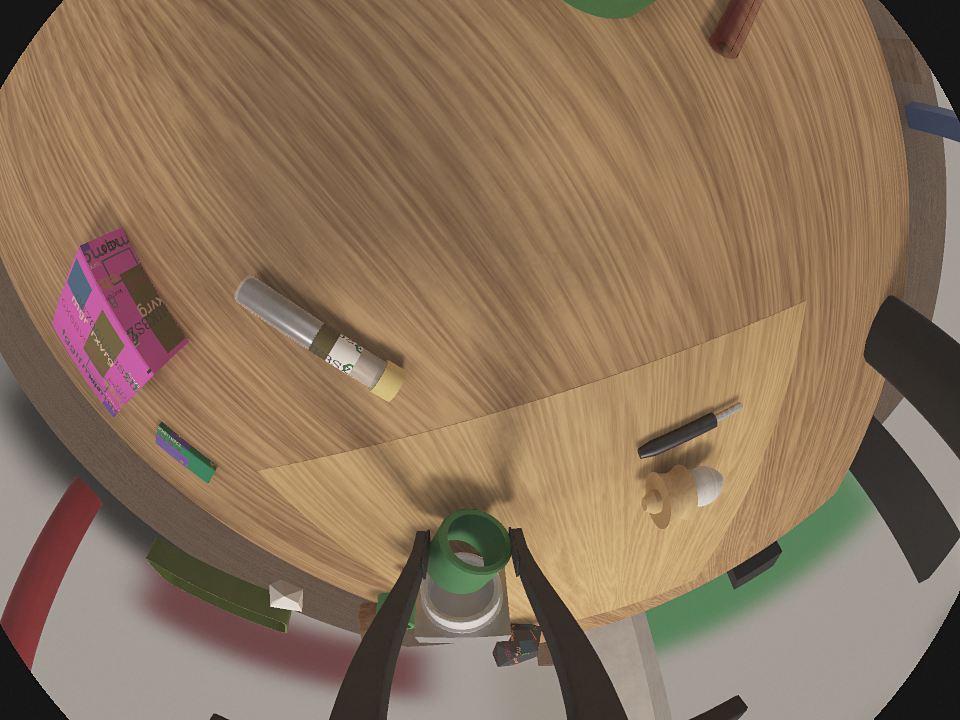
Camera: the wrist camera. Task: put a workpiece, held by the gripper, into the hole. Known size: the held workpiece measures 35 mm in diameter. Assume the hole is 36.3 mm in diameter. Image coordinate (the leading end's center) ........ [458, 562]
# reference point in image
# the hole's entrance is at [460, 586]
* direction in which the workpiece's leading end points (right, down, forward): [-0.33, 0.82, 0.47]
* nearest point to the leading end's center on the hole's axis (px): [459, 573]
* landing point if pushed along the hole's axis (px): [460, 576]
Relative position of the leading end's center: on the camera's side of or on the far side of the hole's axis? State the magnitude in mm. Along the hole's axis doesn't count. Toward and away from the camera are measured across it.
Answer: 6.0 mm to the far side
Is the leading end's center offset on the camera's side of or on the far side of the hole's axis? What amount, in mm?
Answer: 6.0 mm to the far side
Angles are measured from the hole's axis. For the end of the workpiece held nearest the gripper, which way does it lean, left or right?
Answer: right
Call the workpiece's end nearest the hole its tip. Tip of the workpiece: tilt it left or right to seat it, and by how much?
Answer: Right by 20°
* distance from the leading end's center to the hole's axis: 6.0 mm
